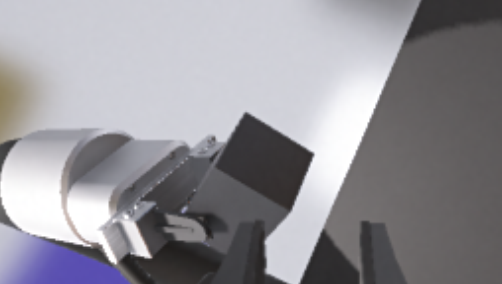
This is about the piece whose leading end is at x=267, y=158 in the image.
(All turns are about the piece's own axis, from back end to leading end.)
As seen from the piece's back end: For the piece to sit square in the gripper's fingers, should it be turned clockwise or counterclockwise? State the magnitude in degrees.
Counterclockwise, 15 degrees
